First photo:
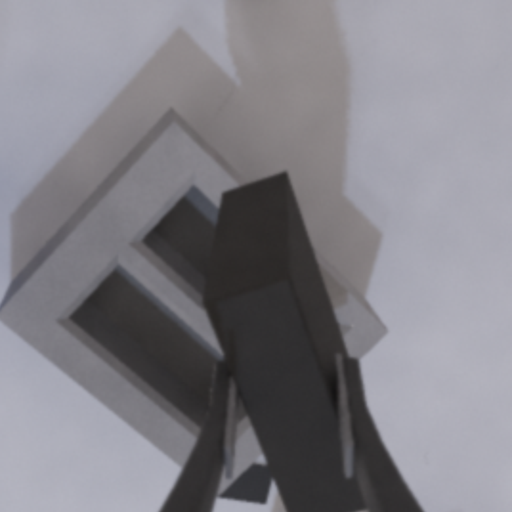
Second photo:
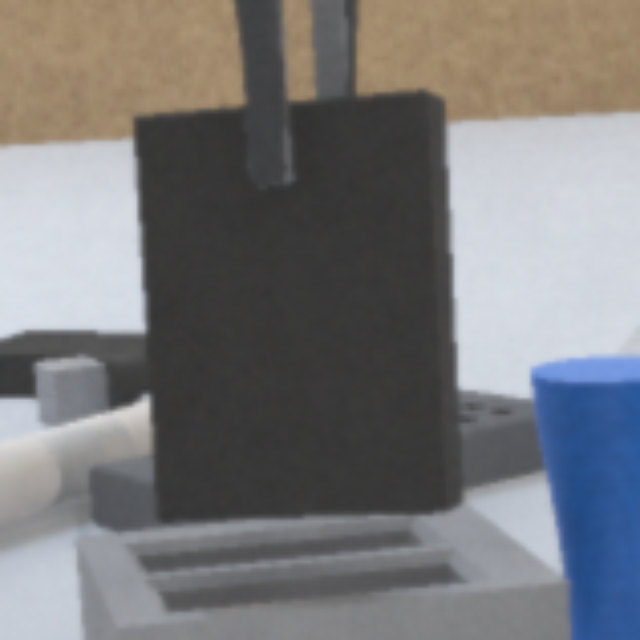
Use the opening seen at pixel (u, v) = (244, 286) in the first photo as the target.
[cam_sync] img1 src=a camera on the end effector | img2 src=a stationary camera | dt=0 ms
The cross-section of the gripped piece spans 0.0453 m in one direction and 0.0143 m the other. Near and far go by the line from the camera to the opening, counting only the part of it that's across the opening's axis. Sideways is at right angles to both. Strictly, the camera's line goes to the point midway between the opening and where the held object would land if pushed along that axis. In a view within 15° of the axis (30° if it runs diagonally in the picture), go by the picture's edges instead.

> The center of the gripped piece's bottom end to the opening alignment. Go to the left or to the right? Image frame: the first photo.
Left

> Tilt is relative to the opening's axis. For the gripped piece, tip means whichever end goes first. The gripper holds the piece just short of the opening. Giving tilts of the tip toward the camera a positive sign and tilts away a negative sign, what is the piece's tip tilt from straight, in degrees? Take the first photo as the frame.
+2°

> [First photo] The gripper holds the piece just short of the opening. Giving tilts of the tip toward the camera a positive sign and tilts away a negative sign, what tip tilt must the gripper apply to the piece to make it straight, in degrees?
-2°

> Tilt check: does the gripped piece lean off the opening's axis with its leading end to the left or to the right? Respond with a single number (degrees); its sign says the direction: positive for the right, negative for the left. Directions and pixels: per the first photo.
8

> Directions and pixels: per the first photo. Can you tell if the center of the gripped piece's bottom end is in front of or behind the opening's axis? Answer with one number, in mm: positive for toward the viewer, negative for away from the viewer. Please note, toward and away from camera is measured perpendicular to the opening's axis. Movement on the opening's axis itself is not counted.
2

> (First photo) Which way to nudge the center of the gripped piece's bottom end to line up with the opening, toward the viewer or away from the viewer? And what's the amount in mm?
2 mm away

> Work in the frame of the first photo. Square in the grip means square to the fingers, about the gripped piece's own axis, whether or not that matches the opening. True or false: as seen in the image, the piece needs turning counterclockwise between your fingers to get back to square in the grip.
False

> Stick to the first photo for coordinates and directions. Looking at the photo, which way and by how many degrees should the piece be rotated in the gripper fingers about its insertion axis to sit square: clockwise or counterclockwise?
clockwise, 18°

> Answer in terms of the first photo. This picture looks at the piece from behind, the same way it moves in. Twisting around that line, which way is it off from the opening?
Clockwise.

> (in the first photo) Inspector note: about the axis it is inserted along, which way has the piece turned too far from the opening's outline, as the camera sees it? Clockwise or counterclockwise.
clockwise

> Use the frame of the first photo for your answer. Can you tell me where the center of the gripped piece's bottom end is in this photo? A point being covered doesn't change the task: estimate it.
[288, 277]

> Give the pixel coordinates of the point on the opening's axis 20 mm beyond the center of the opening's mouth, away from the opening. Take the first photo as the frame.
[252, 311]

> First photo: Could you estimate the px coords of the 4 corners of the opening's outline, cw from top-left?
[194, 185], [341, 327], [289, 377], [140, 242]

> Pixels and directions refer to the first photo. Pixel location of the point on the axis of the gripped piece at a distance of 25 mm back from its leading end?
[289, 322]

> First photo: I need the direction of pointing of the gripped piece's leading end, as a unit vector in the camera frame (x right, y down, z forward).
[0.00, -0.47, 0.88]

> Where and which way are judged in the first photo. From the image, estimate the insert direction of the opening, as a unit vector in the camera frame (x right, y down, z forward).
[-0.12, -0.39, 0.91]

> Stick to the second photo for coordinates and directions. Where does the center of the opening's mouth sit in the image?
[314, 579]

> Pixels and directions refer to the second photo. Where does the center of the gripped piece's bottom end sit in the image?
[310, 514]

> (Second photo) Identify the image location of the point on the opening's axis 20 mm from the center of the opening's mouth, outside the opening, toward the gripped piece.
[308, 458]

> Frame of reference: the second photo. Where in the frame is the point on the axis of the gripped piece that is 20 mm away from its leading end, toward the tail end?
[303, 385]

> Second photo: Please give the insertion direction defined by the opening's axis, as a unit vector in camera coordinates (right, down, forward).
[0.06, 0.97, 0.25]

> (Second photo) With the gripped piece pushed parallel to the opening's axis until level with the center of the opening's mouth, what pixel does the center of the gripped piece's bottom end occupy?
[314, 596]

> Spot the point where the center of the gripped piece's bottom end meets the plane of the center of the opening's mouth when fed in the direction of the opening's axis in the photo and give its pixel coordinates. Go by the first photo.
[280, 262]

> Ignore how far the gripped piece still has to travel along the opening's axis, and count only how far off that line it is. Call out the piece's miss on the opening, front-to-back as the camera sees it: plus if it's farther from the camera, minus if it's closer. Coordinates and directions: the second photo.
-10 mm

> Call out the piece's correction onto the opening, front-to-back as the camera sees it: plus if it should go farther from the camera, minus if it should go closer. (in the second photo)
+10 mm
